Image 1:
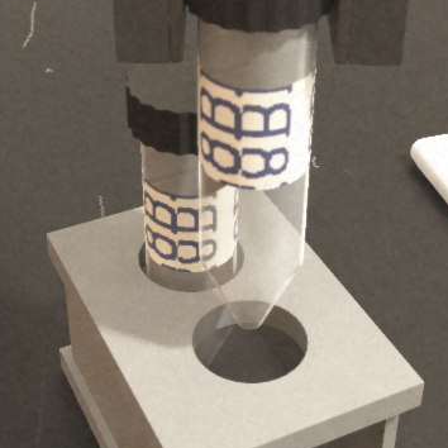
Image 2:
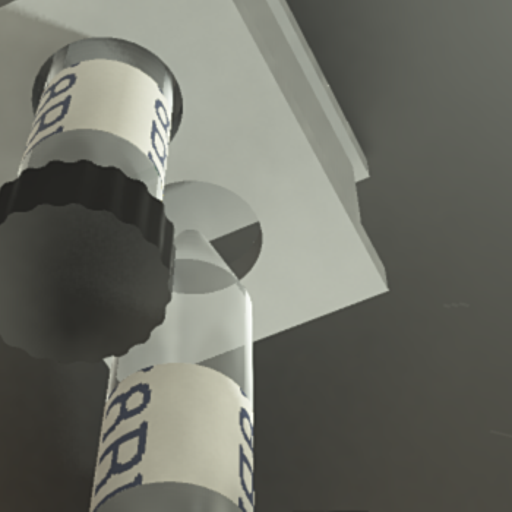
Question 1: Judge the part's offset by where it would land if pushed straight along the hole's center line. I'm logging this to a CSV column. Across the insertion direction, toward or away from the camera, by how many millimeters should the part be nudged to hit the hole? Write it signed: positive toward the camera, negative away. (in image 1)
1.9

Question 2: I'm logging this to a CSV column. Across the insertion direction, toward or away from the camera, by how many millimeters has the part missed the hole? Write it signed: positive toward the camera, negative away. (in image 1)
-1.9

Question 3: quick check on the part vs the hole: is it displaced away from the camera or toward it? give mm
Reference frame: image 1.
away from the camera, 1.9 mm
